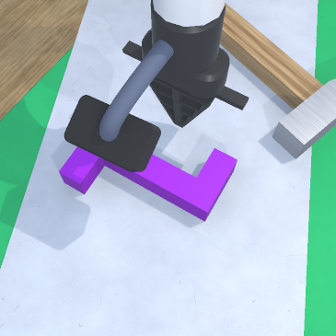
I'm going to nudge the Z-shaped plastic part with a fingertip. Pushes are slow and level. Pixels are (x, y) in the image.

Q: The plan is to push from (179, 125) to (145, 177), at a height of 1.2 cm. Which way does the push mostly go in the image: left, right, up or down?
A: down

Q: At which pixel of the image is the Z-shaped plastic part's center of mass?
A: (148, 171)

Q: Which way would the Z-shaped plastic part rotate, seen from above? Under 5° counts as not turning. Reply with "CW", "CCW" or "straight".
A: straight
